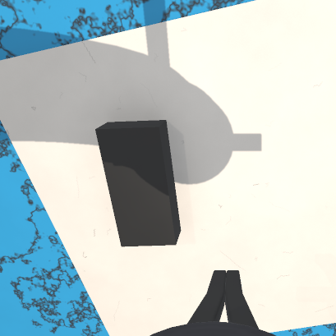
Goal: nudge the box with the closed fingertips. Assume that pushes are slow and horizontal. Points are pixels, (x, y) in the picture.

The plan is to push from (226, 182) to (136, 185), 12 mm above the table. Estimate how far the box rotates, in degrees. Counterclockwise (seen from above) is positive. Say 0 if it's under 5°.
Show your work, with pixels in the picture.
In the picture, it goes mostly left.
The center of mass is at (142, 185).
The push's line passes through the center of mass.
Pushing left, through the center of mass, slides it with almost no turn.
Answer: 0
